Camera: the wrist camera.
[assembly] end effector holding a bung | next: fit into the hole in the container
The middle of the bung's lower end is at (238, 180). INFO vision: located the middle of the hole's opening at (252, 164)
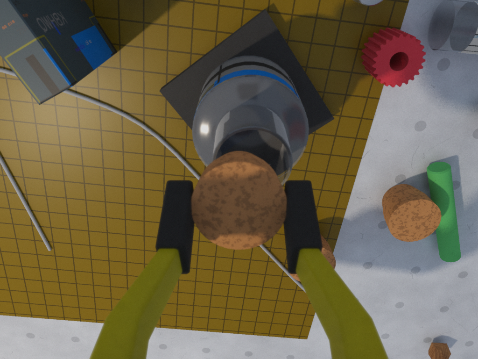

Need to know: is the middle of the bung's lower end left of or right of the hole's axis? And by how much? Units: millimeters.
left, 5.8 mm
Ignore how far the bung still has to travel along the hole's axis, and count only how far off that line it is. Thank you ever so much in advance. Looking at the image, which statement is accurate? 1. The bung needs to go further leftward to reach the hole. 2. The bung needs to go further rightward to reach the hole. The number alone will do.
2
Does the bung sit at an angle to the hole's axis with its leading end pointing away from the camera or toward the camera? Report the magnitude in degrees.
away, 8°
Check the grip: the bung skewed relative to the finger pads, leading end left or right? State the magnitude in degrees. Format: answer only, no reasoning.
0°
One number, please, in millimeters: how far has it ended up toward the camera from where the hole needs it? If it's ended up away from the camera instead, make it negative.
-2.1 mm
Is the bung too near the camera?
No
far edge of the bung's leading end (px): (240, 207)
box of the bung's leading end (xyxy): [208, 151, 269, 207]
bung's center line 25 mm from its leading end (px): (239, 205)
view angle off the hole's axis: 27°
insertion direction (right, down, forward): [0.00, -0.49, 0.87]
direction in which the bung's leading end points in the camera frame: [0.00, -0.36, 0.93]
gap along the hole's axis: 9.4 mm
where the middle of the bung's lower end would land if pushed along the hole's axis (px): (238, 169)
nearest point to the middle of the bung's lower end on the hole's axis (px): (253, 175)
